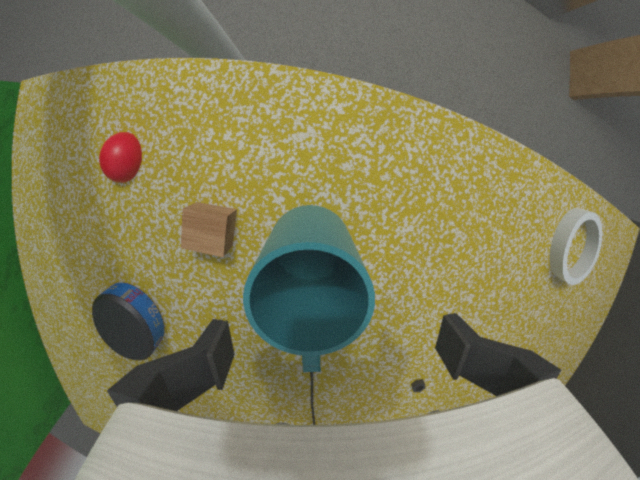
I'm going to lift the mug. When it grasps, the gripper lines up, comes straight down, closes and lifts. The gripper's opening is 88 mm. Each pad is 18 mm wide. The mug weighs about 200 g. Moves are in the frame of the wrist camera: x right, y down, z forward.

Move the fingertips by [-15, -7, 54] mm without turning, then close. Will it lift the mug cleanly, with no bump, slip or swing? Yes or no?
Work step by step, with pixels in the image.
Open fingertips: [235, 295] and [379, 294]
Their height above the table: 77 mm
Way in: clear.
The fingers overlap it by 22 mm from their tips.
Width at the pads: 66 mm
Once gripped, the pads press on it head-on.
Weight: about 200 g
Center of mass: [309, 273], 2 mm horizontally from the middle of where it's gripped
The pads can hold that.
Answer: Yes
